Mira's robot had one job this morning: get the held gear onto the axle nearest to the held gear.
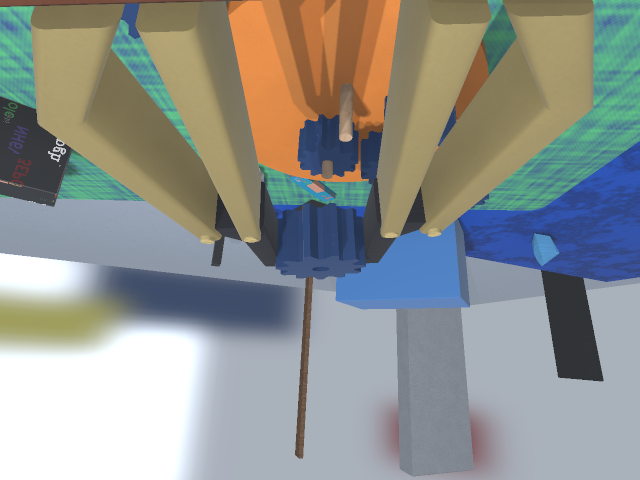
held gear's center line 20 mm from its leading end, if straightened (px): (317, 262)
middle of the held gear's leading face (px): (319, 221)
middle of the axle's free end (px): (345, 137)
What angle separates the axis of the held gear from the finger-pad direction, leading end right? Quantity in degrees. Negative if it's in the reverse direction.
0.0
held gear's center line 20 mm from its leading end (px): (320, 262)
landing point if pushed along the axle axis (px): (324, 131)
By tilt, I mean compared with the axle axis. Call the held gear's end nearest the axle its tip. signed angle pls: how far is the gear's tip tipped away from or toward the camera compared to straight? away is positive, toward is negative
+1.6°
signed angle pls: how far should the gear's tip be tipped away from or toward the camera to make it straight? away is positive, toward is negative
-1.6°
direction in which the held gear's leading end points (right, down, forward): [-0.03, -0.94, 0.34]
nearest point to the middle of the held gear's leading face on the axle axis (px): (343, 226)
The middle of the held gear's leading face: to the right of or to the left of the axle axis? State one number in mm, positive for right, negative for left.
-11.3
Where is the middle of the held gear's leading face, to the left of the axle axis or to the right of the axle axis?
left
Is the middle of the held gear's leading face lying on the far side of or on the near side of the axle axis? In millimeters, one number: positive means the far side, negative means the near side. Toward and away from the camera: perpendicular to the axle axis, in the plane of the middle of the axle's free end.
-5.1
